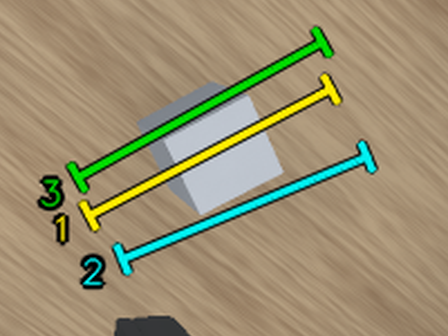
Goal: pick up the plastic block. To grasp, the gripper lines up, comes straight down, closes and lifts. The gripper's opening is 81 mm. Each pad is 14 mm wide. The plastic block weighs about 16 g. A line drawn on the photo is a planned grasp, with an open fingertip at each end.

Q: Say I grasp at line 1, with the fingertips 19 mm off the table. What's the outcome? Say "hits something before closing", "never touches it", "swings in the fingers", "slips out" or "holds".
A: holds
